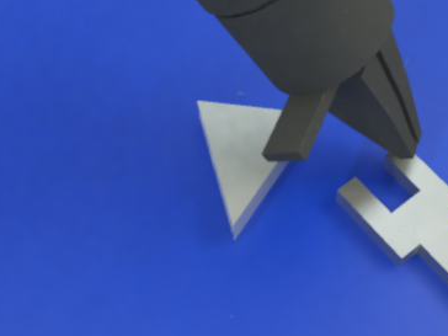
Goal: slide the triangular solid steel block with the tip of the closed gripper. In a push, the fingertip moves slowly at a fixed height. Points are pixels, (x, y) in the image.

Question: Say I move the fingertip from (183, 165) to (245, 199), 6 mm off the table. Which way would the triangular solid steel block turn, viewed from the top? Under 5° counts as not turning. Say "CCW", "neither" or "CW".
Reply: CCW
